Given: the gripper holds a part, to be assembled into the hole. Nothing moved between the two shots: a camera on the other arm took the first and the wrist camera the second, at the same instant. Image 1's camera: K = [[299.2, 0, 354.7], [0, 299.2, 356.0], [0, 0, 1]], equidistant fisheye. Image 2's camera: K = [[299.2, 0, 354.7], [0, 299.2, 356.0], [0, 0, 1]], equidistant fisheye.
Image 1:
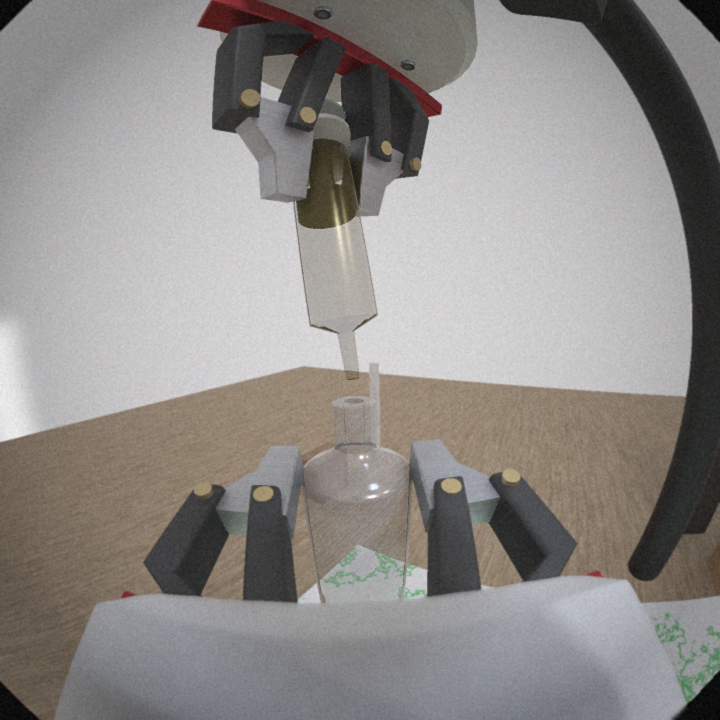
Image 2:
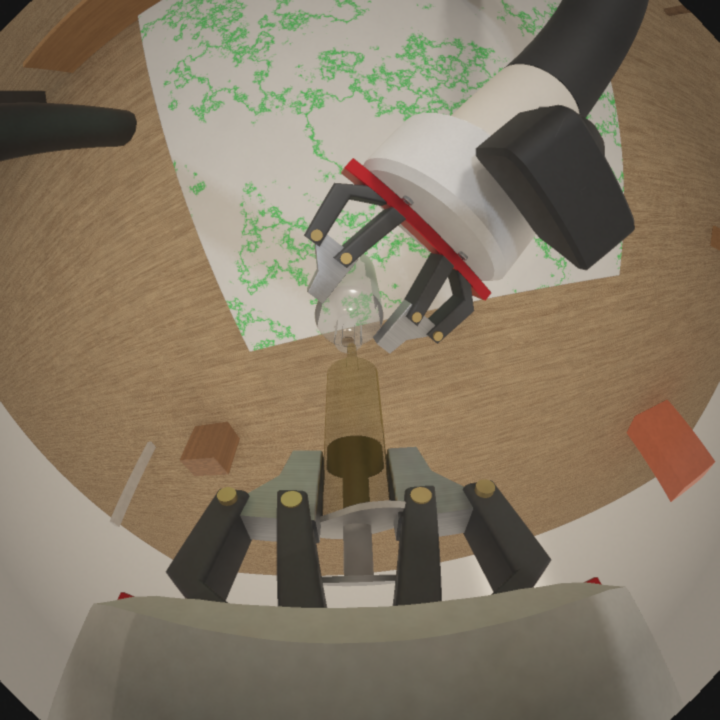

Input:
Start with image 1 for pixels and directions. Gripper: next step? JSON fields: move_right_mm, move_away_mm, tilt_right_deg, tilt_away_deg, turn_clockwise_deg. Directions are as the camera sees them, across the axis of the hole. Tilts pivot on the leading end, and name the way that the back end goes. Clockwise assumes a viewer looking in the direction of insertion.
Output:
{"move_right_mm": -0.2, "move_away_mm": 2.6, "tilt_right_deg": 7, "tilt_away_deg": -6, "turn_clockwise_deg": 0}
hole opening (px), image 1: (353, 400)
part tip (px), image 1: (353, 378)
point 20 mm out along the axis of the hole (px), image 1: (350, 325)
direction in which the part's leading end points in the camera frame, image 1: [0.16, 0.99, 0.03]
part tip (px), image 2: (351, 346)
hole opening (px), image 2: (348, 342)
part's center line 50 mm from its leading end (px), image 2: (355, 469)
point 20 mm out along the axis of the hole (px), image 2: (346, 372)
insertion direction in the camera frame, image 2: [0.00, -0.57, 0.82]
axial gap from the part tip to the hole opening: 6.5 mm
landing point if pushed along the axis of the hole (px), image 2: (351, 337)
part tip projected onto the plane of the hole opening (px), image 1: (354, 403)
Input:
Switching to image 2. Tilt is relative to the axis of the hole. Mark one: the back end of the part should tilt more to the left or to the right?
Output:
left
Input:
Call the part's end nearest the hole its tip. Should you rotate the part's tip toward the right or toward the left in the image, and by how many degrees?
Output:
Toward the right, 2°
